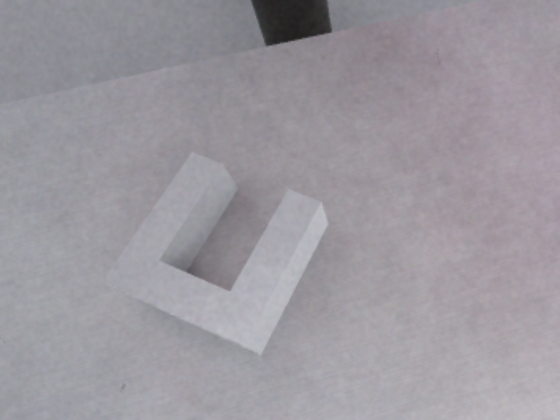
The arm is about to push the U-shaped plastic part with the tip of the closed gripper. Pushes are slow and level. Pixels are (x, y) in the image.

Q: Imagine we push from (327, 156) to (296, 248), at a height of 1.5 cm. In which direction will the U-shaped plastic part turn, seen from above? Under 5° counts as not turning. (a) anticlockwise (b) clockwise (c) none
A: b
